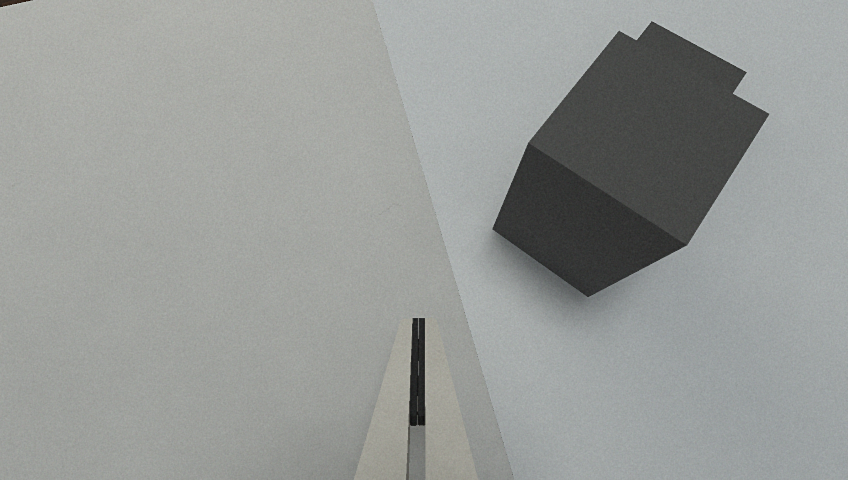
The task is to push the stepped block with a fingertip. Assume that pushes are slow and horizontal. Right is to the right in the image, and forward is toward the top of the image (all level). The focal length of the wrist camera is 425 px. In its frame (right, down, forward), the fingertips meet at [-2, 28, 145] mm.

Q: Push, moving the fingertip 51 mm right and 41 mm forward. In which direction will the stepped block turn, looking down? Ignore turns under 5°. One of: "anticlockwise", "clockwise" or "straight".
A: straight

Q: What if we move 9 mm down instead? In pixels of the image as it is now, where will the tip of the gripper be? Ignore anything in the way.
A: [419, 325]

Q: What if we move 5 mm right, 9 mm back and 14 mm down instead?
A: [433, 351]

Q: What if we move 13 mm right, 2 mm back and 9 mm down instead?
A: [455, 330]

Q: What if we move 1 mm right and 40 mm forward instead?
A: [421, 212]
